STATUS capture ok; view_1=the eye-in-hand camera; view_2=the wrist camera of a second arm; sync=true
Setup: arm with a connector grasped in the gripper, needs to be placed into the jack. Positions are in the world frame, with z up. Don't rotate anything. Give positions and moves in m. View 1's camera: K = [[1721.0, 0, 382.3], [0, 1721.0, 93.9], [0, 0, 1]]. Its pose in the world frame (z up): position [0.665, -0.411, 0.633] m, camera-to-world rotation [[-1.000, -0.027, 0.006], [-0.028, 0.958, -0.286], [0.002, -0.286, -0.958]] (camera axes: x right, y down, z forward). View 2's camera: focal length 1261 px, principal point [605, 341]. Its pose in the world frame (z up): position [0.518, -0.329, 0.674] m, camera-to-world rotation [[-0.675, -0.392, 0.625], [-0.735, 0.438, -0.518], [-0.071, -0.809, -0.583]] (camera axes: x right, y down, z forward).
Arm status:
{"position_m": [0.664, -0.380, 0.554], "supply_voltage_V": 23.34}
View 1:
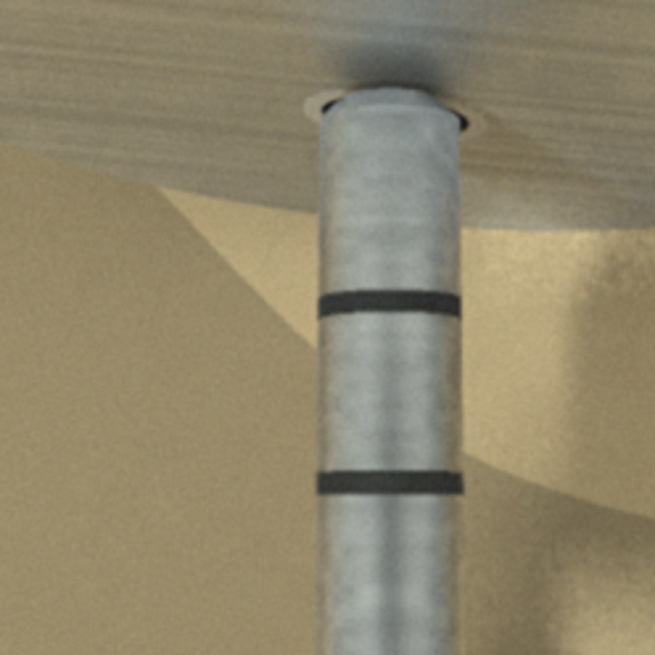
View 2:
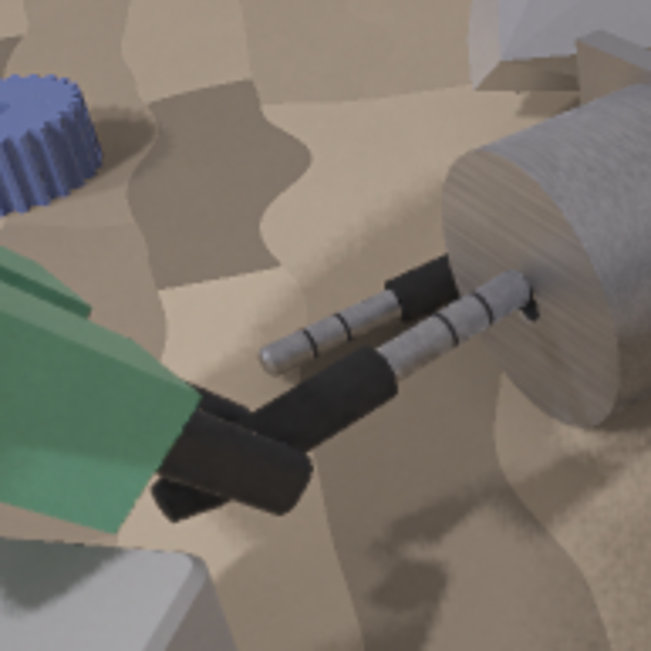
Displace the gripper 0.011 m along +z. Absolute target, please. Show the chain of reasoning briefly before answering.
Now at [0.664, -0.380, 0.554]
Move by [0.000, 0.000, 0.011]
x: 0.664 + 0.000 = 0.664
y: -0.380 + 0.000 = -0.380
z: 0.554 + 0.011 = 0.565
Final answer: [0.664, -0.380, 0.565]
